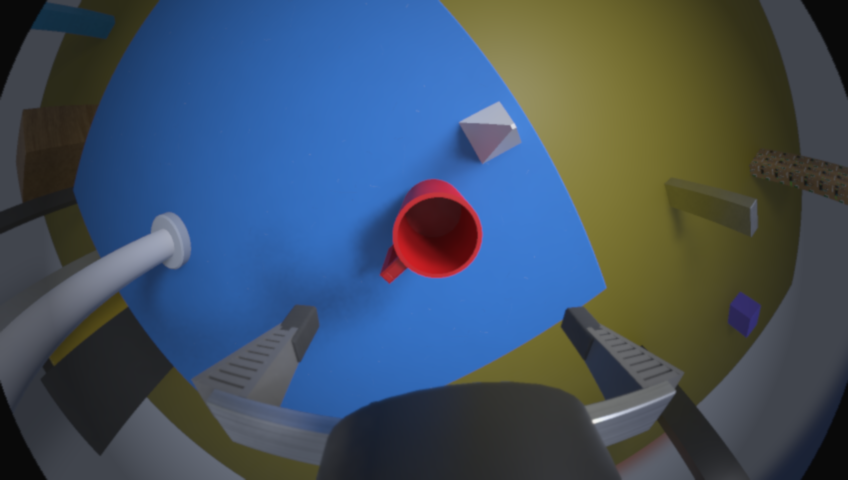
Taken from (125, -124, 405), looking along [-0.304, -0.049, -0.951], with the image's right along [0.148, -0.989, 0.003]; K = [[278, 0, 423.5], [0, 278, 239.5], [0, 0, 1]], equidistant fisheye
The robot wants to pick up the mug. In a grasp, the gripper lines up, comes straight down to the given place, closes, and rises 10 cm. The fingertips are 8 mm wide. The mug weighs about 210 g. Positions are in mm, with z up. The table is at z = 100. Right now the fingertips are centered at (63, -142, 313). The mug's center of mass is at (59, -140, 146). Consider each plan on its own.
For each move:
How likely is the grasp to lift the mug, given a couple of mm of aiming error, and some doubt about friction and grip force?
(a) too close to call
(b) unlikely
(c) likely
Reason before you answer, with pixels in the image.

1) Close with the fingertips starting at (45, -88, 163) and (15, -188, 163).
Open fingertips: (371, 235) and (471, 278)
Their height above the table: 63 mm
Way in: clear.
The fingers overlap it by 41 mm from their tips.
Width at the pads: 32 mm
Once gripped, the pads press on it head-on.
Weight: about 210 g
Center of mass: (429, 224), 27 mm horizontally from the middle of where it's gripped
The pads can hold that.
Answer: c

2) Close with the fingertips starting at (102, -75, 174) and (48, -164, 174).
Open fingertips: (361, 172) and (455, 247)
Their height above the table: 74 mm
Way in: a finger hits the mug at (462, 270).
Answer: b
